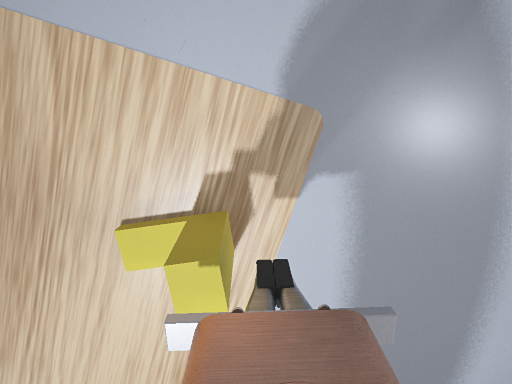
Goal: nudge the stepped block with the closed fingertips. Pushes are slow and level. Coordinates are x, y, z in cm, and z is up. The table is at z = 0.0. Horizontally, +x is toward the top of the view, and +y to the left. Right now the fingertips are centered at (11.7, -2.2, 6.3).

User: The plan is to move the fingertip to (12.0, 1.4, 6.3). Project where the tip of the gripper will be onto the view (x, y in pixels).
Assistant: (205, 263)

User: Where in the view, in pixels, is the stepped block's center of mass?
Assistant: (194, 253)

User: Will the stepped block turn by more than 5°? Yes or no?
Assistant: Yes

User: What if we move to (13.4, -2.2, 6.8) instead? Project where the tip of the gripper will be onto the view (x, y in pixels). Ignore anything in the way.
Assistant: (273, 243)

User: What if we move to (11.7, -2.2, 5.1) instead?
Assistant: (271, 258)

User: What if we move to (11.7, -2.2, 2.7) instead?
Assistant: (268, 240)

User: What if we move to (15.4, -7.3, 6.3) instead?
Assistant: (371, 204)
